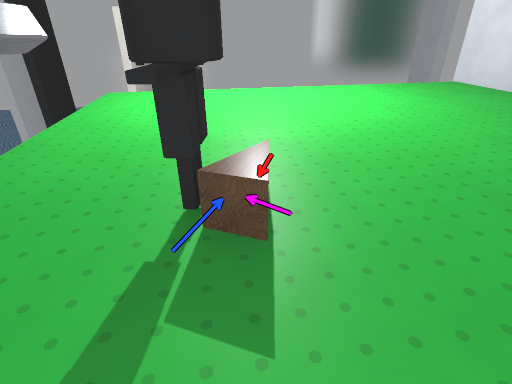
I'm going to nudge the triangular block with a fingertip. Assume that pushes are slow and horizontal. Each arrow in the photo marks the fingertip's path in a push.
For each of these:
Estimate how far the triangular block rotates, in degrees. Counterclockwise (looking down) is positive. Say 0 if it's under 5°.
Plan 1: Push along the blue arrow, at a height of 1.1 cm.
-56
